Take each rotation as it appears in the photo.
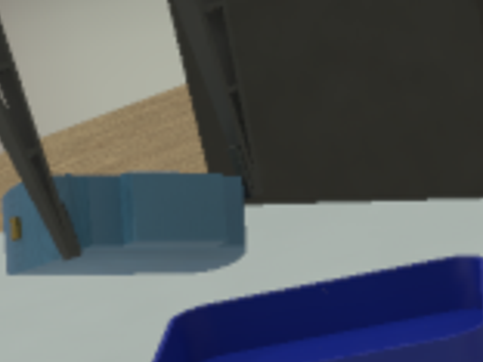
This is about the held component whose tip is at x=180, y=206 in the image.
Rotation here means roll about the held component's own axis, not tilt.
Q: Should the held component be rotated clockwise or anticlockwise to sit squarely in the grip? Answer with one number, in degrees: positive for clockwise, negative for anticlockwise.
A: -17
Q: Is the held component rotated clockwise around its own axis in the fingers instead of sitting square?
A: yes
